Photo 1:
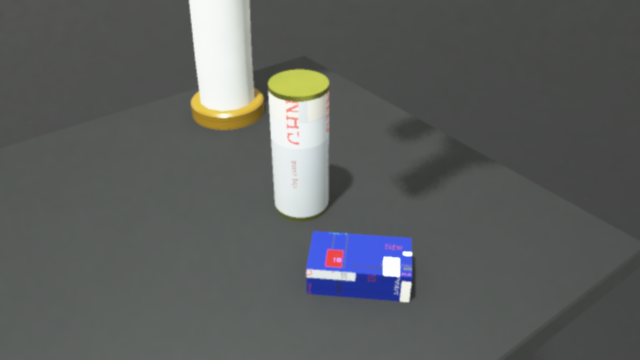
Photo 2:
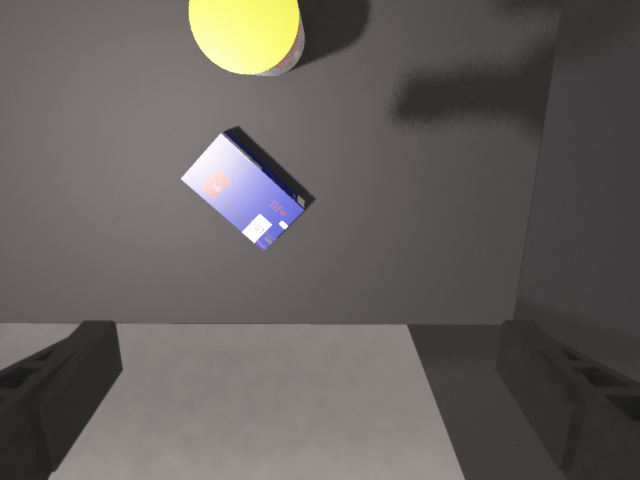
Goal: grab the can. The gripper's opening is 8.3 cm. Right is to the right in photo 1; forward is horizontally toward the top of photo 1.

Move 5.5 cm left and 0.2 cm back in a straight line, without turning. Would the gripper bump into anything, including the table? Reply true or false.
false
